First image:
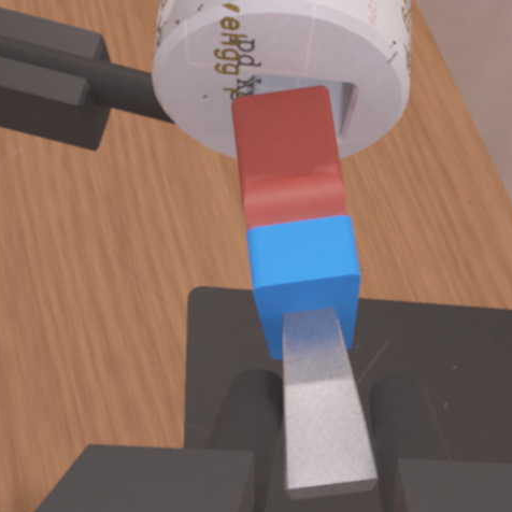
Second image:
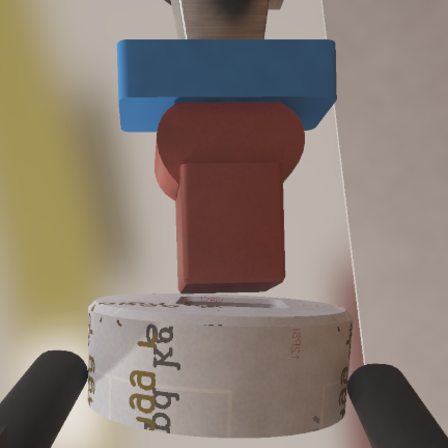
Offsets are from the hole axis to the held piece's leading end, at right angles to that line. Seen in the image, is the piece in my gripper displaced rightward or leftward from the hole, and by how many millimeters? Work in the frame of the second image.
Leftward, 1 mm

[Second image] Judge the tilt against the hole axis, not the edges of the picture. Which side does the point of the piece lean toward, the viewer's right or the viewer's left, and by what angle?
The viewer's right, 4°

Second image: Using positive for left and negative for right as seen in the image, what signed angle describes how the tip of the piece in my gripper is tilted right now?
-4°

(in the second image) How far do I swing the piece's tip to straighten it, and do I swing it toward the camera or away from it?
10°, away from the camera

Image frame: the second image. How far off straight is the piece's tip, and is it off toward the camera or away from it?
10°, toward the camera

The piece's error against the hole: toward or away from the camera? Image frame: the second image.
Toward
